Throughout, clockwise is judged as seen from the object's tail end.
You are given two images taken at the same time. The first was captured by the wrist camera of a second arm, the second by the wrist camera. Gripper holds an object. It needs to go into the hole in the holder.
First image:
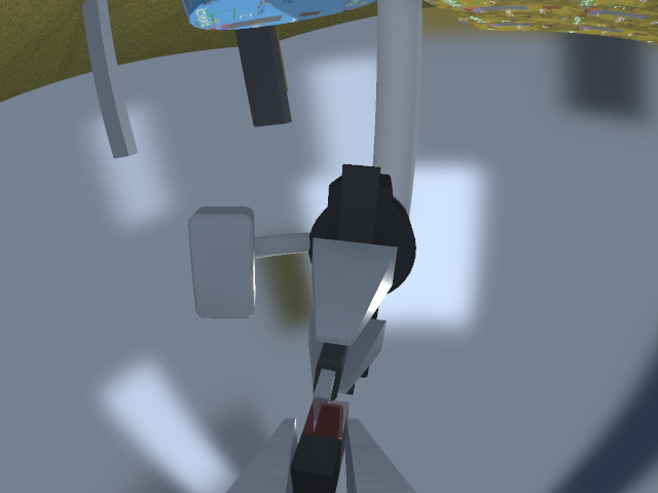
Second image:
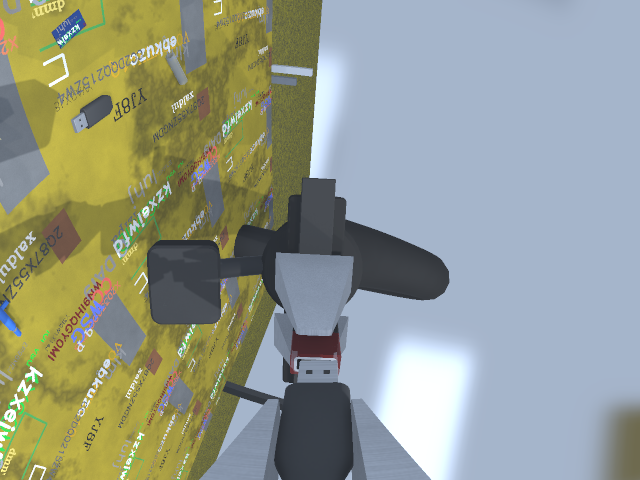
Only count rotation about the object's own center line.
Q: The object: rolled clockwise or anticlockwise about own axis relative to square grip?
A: anticlockwise
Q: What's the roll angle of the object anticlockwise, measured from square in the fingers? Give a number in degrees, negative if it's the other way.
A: 3
